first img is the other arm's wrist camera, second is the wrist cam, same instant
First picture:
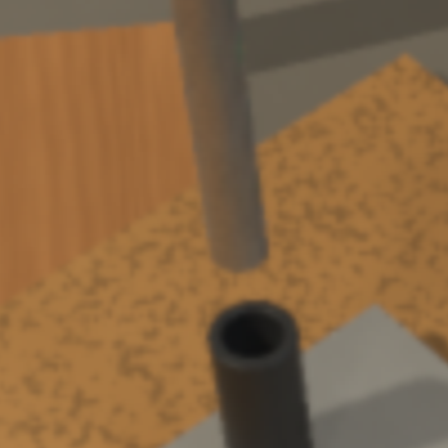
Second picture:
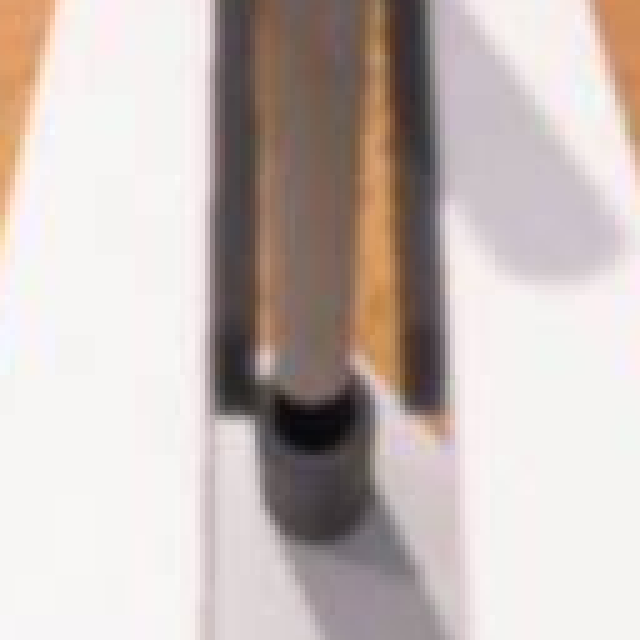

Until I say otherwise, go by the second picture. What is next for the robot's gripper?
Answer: It's lined up and straight, so guide it straight in.
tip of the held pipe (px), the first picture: (239, 251)
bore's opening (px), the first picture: (252, 332)
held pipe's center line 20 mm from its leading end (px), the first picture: (222, 132)
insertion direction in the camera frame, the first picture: [-0.06, 0.58, 0.81]
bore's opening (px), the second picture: (314, 412)
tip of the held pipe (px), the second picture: (311, 361)
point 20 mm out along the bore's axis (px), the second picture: (312, 348)
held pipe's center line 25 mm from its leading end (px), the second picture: (312, 269)
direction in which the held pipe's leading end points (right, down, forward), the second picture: [0.03, 0.43, 0.90]
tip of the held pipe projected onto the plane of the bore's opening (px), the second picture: (312, 410)
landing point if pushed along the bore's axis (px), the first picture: (251, 333)
